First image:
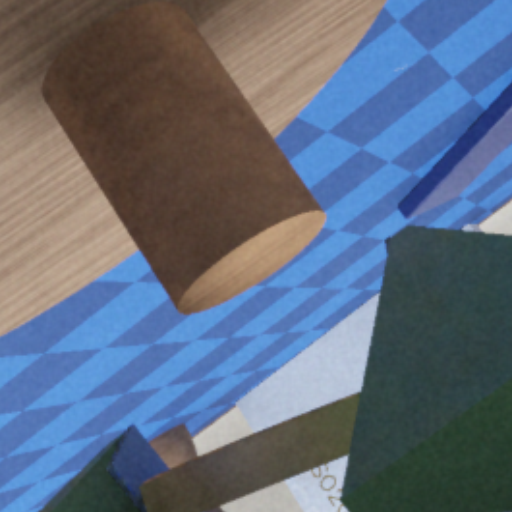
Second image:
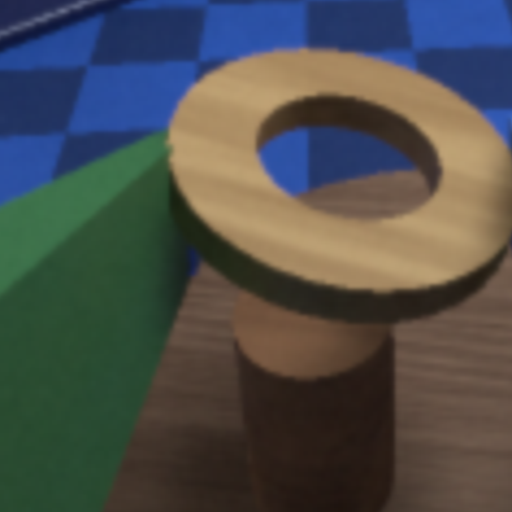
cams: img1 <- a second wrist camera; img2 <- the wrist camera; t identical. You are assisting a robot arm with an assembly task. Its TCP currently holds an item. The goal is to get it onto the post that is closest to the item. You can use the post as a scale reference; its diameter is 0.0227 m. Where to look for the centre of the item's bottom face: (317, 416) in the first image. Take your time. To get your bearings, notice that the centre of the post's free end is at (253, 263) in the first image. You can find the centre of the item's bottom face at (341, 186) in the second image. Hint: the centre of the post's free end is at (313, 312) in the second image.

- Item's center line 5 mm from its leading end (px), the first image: (331, 454)
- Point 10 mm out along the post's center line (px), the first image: (295, 327)
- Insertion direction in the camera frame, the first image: [-0.56, -0.79, 0.25]
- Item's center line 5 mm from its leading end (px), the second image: (349, 157)
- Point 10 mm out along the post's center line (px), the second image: (310, 259)
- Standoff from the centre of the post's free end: 20.5 mm
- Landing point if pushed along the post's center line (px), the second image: (346, 297)
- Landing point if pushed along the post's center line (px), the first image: (231, 285)
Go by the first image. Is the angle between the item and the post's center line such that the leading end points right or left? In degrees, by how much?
13 deg right
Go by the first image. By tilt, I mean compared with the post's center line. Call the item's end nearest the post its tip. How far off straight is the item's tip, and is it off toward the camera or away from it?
3°, toward the camera
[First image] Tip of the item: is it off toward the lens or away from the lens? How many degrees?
Toward the lens, 3°
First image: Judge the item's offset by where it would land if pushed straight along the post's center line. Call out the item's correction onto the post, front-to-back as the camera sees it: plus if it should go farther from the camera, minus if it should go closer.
-3.5 mm
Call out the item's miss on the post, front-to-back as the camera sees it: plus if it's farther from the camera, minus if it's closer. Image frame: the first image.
+3.5 mm
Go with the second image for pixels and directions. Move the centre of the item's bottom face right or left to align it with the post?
Left
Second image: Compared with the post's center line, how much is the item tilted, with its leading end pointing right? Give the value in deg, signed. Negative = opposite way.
-13
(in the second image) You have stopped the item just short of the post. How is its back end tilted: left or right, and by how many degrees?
Right, 13°
